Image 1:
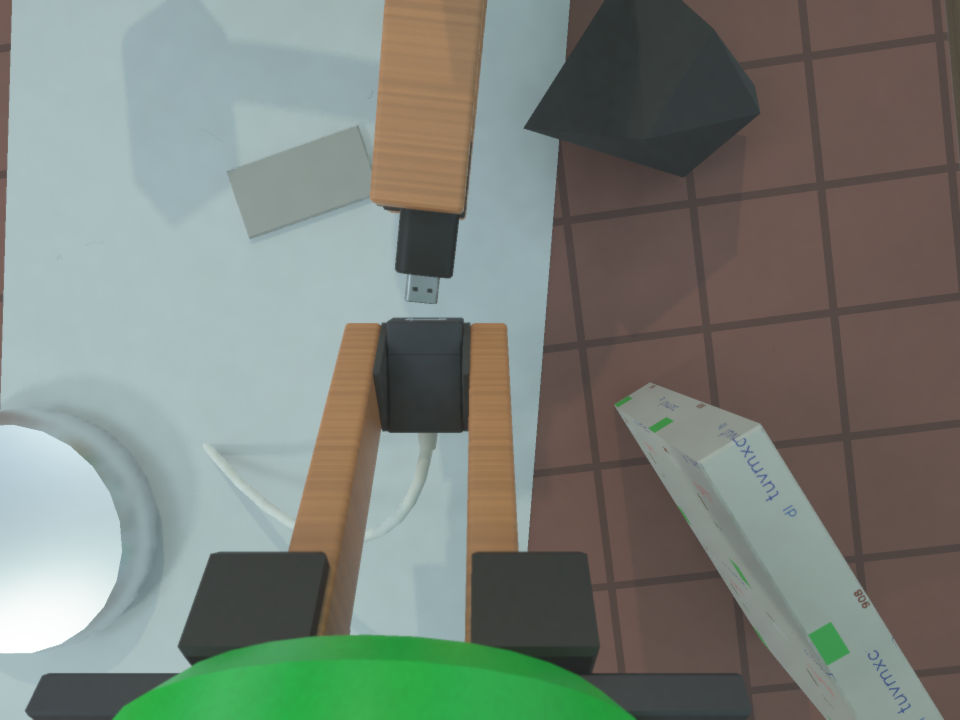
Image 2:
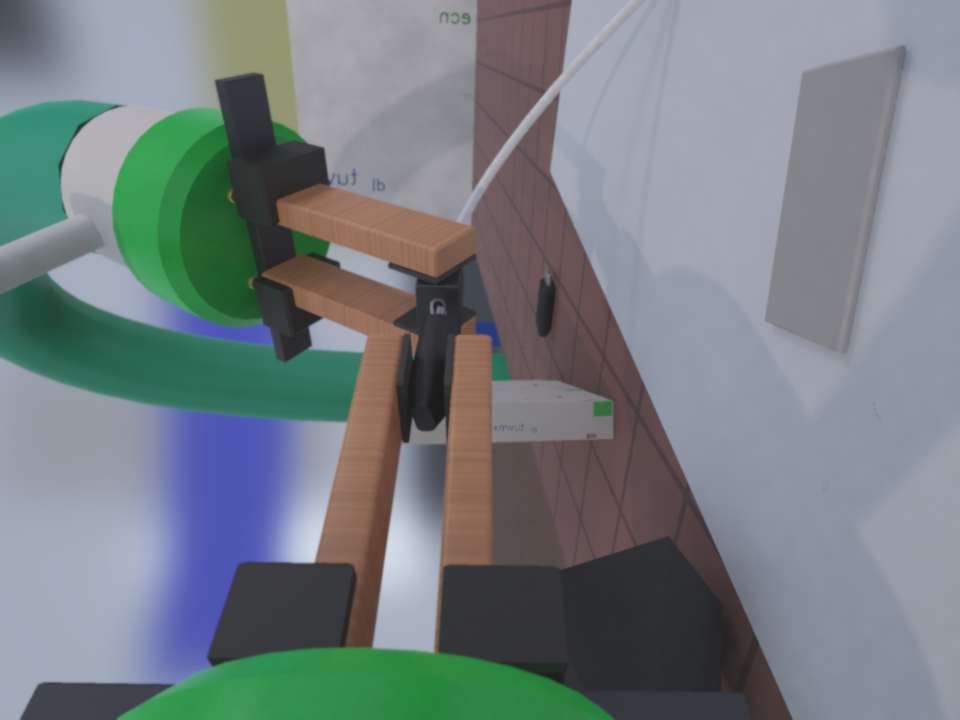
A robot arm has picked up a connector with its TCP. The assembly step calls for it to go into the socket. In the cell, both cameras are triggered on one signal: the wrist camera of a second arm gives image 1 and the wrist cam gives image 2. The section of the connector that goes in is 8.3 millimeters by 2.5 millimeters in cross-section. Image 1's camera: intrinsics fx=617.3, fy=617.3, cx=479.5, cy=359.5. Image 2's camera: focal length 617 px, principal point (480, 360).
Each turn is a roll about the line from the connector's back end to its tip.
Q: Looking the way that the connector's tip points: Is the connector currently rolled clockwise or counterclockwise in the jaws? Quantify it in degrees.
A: 10° counterclockwise
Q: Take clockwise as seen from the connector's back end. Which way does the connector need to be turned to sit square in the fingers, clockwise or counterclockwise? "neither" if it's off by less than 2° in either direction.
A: clockwise
